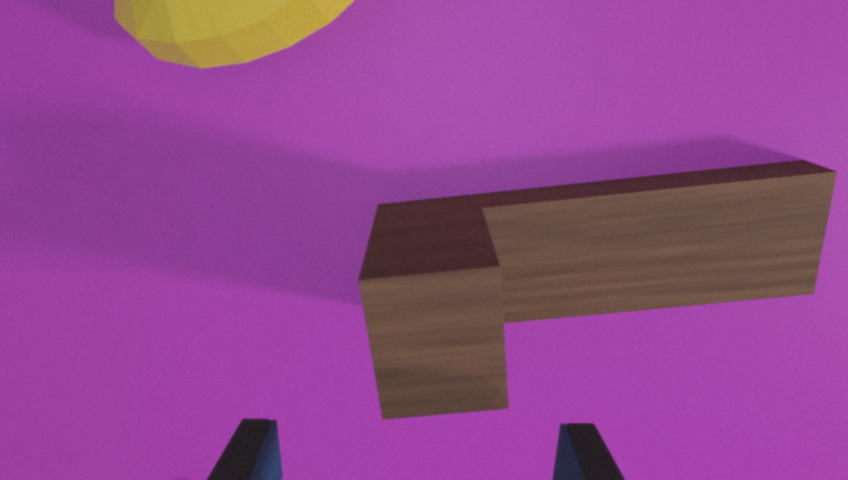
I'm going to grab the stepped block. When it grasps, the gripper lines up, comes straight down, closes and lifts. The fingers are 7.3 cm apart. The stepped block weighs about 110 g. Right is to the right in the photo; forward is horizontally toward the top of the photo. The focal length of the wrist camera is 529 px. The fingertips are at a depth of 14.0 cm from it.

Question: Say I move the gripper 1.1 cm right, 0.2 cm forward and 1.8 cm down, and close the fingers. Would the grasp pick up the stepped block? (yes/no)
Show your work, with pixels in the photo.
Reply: Open fingertips: (333, 396) and (580, 399)
Their height above the table: 5.3 cm
Way in: clear.
The fingers overlap it by 0.8 cm from their tips.
Width at the pads: 3.6 cm
Once gripped, the pads press on it head-on.
Weight: about 110 g
Center of mass: (535, 269), 4.1 cm horizontally from the middle of where it's gripped
The pads can hold that.
Answer: yes
